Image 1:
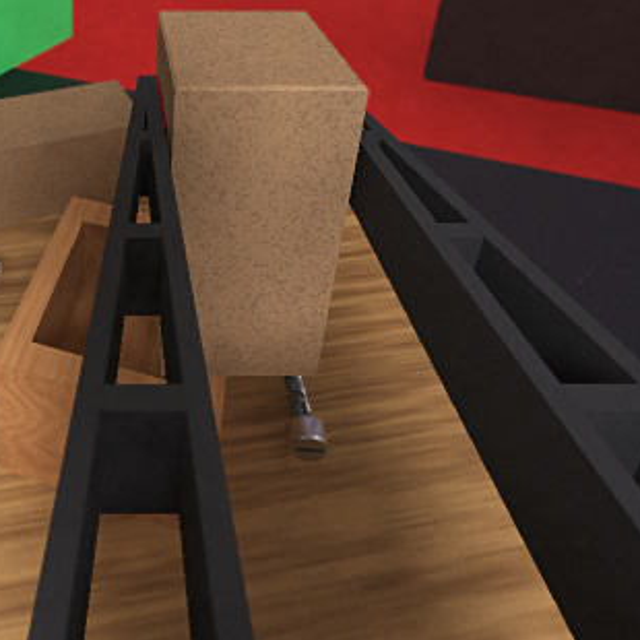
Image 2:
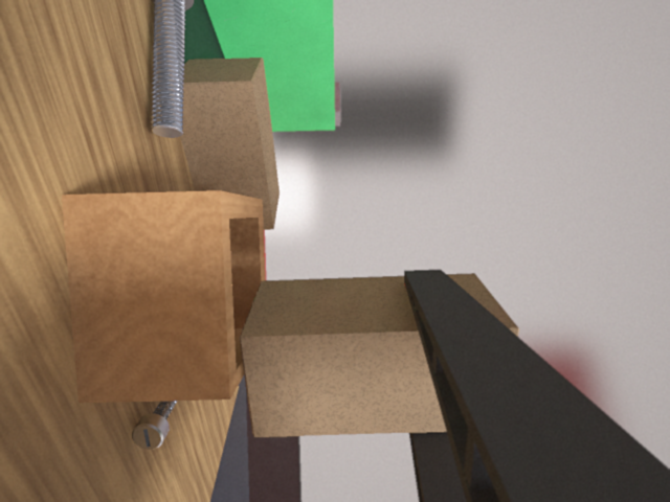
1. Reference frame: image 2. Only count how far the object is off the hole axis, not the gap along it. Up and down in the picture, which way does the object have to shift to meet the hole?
Up
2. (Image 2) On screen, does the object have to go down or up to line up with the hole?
Up
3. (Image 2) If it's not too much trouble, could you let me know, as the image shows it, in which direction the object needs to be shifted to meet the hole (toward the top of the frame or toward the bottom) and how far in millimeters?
Toward the top of the frame, 25 mm
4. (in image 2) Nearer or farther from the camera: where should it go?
nearer
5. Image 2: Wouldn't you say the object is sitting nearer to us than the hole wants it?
No
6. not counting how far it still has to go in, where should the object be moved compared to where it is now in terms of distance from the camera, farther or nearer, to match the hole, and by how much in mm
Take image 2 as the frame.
nearer, 7 mm
